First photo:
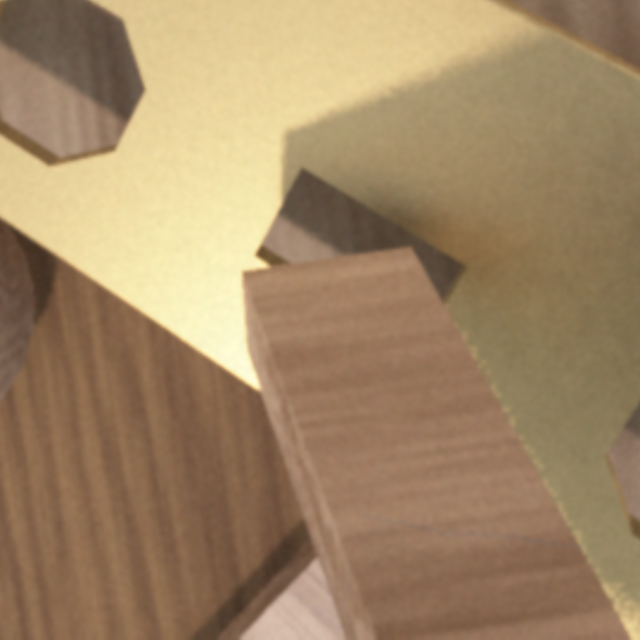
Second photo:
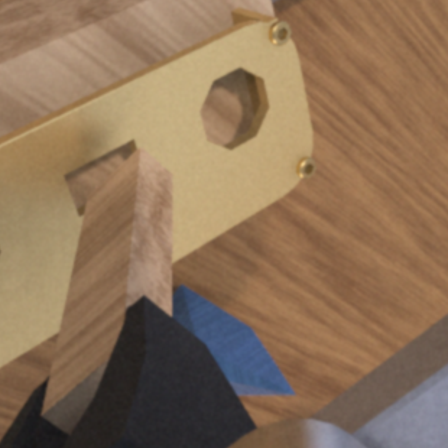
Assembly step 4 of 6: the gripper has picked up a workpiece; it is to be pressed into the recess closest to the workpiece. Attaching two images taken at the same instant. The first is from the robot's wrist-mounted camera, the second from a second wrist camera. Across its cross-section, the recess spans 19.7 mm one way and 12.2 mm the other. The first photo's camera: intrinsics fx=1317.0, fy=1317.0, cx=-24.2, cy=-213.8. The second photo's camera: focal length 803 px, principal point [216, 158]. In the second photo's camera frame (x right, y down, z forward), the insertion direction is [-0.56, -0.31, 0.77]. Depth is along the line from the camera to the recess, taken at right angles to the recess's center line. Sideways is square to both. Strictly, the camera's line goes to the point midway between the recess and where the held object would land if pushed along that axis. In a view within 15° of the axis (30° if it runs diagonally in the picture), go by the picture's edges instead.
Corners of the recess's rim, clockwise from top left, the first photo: [301, 167], [467, 266], [414, 357], [253, 255]
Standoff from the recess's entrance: 10.4 mm
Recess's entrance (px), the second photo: [106, 177]
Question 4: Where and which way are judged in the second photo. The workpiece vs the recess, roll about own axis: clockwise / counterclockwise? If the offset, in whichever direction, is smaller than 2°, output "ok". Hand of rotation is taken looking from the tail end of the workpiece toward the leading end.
Counterclockwise
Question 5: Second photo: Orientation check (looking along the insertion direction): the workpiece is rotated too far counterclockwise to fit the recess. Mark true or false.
True
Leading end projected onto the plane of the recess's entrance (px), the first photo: [341, 263]
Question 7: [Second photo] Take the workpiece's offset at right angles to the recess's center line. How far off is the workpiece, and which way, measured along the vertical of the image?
1.8 mm toward the top
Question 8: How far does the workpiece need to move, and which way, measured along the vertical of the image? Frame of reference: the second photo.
1.8 mm toward the bottom
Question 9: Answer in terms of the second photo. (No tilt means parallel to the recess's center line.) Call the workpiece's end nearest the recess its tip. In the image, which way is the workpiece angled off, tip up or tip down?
Tip up
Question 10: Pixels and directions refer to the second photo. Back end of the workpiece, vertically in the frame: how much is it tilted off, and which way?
23.5°, down
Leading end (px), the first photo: [327, 298]
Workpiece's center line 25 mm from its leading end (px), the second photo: [124, 239]
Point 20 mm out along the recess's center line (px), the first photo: [332, 334]
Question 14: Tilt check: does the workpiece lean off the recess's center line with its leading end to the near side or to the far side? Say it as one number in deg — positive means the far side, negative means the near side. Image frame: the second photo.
21.4
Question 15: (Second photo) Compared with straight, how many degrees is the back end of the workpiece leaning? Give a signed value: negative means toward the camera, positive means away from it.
-21.4°
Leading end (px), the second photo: [130, 185]
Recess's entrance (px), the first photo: [357, 261]
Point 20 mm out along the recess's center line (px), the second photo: [147, 206]
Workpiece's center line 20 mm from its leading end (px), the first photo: [396, 452]
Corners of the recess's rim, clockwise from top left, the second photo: [63, 175], [134, 138], [147, 180], [79, 217]
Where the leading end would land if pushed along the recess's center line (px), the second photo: [110, 171]
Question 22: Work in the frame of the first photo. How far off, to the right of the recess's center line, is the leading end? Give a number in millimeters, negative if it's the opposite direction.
-1.5
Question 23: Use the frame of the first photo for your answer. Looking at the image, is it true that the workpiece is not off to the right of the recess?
Yes
